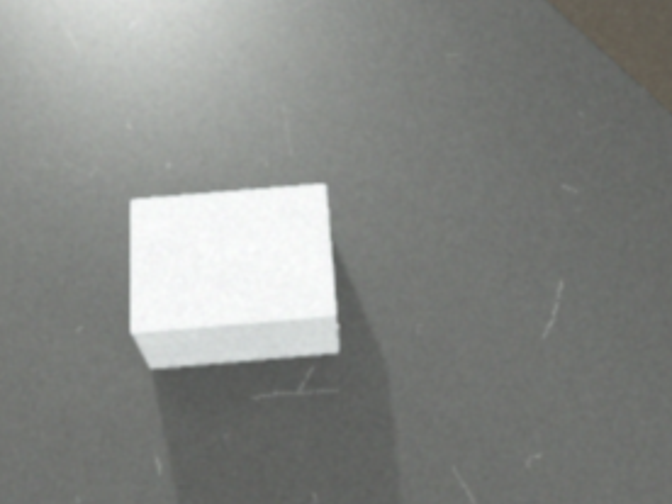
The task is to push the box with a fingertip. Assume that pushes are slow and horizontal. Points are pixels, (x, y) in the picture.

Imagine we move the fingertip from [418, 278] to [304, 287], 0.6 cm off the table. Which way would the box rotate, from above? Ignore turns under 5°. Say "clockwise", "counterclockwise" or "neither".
neither
